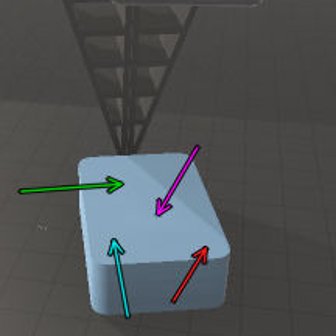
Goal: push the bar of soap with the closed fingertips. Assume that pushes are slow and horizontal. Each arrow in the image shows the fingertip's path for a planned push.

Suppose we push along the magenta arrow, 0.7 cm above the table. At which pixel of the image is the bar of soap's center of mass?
[146, 225]

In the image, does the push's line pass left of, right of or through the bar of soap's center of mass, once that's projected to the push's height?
Through it

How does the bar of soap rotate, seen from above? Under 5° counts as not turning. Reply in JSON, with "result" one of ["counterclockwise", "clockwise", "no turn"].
{"result": "no turn"}
